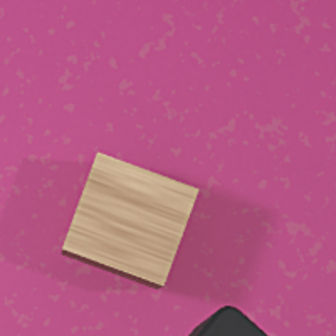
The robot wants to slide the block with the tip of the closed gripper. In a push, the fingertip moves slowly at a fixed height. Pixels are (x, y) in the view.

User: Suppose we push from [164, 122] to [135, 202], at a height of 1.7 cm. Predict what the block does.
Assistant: It slides along with almost no turn.
